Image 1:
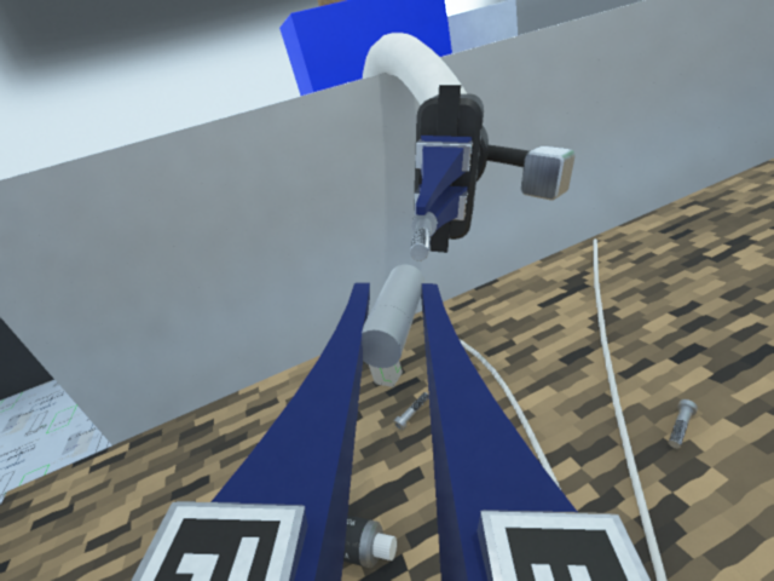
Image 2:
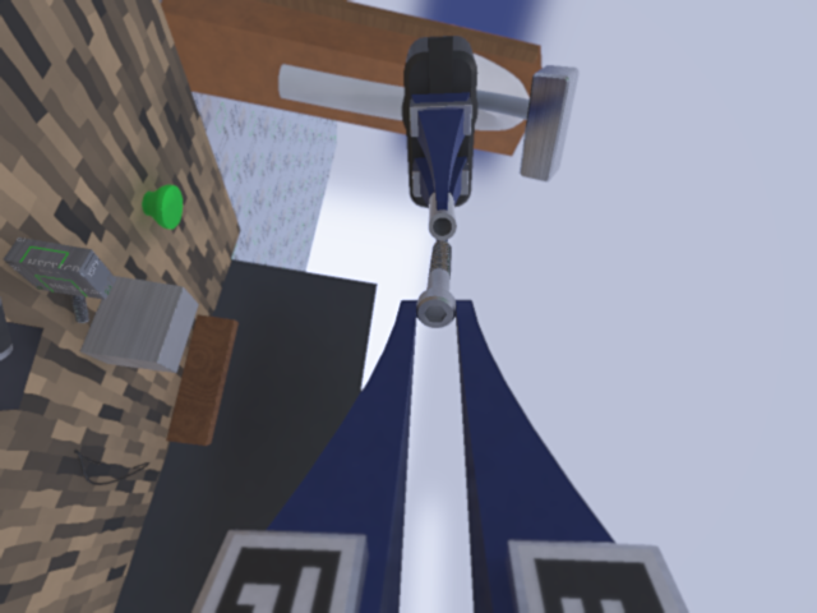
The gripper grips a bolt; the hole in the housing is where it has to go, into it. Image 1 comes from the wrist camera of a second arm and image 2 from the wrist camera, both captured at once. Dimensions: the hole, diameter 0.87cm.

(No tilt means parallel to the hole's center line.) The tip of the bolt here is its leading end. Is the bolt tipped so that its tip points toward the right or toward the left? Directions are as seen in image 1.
Its tip points toward the right.
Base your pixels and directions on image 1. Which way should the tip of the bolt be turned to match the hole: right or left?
Left
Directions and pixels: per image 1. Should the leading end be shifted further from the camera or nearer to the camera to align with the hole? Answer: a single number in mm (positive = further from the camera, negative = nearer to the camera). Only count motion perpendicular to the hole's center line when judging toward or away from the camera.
0
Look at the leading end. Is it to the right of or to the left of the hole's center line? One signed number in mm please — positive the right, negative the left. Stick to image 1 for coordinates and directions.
0
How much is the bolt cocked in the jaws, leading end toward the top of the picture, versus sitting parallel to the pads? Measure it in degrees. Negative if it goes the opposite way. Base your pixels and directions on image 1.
+3
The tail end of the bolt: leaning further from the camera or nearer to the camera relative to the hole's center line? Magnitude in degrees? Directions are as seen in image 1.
Further, 5°
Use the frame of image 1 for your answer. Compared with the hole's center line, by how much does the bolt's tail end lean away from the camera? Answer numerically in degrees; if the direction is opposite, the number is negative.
+5
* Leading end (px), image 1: (419, 252)
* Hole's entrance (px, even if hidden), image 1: (406, 280)
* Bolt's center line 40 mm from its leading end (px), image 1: (424, 224)
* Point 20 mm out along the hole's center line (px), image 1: (416, 258)
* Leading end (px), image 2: (442, 248)
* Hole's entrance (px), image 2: (442, 226)
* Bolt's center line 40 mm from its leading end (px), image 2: (436, 306)
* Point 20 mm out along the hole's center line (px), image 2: (443, 242)
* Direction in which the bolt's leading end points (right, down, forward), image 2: [0.11, -0.57, 0.81]
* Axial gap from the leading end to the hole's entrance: 27 mm
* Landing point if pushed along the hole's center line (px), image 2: (441, 226)
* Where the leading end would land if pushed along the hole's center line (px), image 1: (406, 281)
